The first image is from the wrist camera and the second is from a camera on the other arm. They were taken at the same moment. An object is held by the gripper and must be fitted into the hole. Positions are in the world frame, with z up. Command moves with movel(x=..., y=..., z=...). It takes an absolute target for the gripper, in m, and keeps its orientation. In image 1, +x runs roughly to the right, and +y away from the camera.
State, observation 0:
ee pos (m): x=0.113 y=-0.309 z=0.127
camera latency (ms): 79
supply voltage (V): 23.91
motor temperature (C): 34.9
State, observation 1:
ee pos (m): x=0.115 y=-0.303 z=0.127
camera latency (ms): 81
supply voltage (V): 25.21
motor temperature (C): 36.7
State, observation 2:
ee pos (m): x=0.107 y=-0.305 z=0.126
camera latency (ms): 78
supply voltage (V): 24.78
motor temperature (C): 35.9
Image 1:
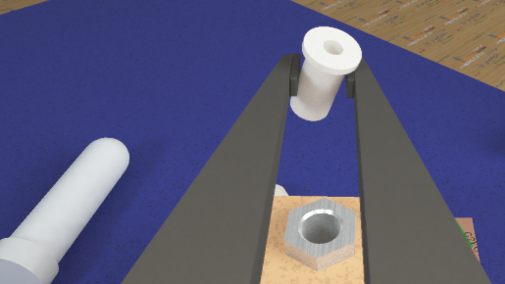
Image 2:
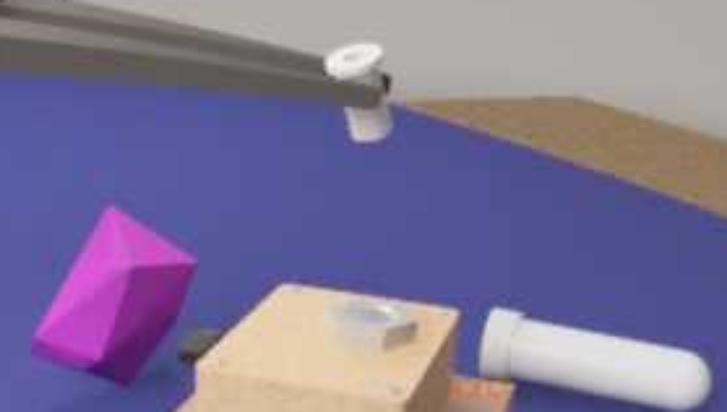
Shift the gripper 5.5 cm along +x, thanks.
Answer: movel(x=0.162, y=-0.305, z=0.126)
